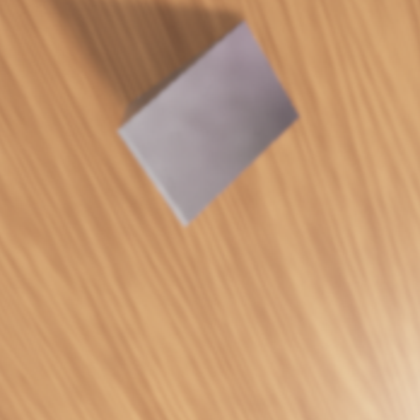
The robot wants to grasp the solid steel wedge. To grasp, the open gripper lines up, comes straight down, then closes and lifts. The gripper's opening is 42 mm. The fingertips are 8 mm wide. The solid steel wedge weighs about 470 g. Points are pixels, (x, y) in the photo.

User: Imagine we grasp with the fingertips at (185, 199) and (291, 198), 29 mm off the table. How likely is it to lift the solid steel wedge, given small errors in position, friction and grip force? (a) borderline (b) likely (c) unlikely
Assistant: c
